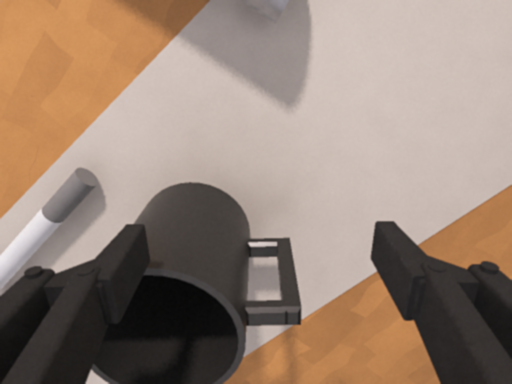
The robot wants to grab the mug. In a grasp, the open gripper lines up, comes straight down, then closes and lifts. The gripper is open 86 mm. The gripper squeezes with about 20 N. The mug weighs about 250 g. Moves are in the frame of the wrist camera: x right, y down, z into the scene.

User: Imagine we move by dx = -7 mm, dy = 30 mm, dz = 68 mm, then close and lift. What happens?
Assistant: It's held firmly, and lifts cleanly.

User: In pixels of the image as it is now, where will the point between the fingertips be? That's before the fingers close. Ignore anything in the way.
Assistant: (246, 276)

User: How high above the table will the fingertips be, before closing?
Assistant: 57 mm
